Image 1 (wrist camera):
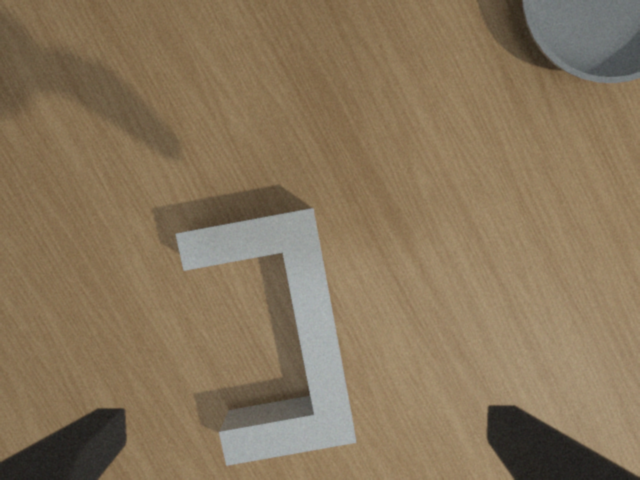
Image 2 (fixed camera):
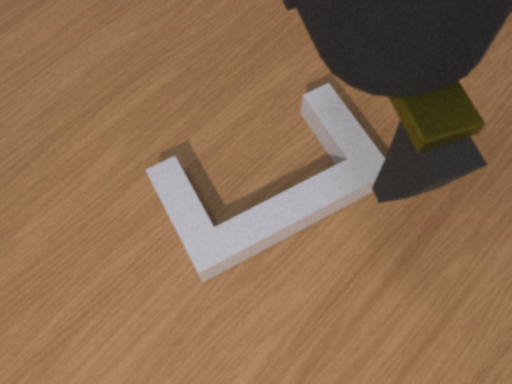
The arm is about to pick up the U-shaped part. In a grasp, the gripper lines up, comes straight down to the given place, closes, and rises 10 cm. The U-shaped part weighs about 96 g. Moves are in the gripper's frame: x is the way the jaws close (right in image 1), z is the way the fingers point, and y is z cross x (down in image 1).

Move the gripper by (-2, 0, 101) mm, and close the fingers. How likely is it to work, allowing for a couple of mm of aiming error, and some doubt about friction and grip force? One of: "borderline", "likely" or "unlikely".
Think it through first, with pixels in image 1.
Open fingertips: (224, 311) and (394, 309)
Their height above the table: 28 mm
Way in: clear.
Between the pads: nothing. They close 6 mm short of it.
Answer: unlikely
